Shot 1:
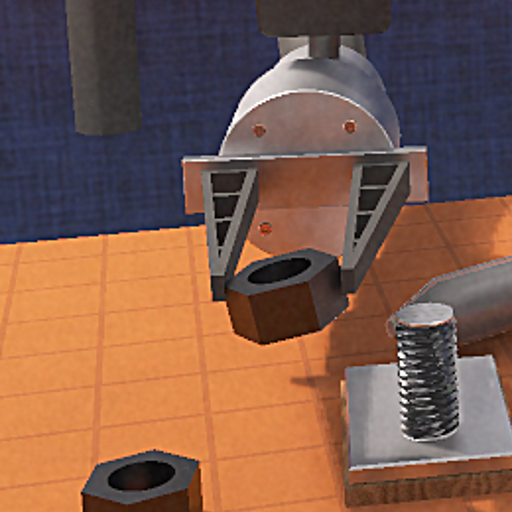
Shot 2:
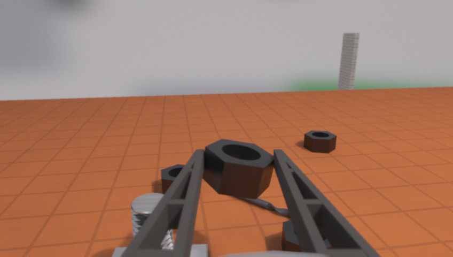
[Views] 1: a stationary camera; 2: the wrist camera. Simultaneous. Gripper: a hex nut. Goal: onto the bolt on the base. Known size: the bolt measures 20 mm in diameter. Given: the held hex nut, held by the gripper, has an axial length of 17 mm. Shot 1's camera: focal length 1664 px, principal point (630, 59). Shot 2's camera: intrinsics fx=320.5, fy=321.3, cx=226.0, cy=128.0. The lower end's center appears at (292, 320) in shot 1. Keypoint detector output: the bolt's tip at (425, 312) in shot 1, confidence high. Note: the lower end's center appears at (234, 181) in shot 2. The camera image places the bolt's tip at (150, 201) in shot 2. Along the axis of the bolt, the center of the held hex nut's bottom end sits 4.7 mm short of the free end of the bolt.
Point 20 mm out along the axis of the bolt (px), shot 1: (423, 254)
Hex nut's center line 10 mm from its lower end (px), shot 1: (284, 291)
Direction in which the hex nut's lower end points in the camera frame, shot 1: [0.19, 0.95, 0.24]
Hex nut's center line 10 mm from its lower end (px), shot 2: (238, 164)
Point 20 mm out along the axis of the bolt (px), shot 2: (147, 164)
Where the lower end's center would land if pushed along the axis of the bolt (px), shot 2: (234, 189)
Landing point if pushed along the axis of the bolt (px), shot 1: (293, 334)
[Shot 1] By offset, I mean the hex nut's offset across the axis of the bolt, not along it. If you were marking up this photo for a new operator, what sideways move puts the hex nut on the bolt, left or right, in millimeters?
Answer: Right, 42.2 mm
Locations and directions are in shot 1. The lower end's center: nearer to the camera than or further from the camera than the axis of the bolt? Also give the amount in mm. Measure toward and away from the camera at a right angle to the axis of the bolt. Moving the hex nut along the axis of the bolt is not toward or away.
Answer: Nearer, 10.2 mm
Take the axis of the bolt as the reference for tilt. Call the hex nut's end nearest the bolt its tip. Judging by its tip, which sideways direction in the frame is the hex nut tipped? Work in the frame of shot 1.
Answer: Right
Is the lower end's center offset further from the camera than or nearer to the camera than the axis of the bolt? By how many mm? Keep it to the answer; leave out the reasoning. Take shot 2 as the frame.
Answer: Further, 7.6 mm
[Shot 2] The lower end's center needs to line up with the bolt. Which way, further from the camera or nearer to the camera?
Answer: Nearer
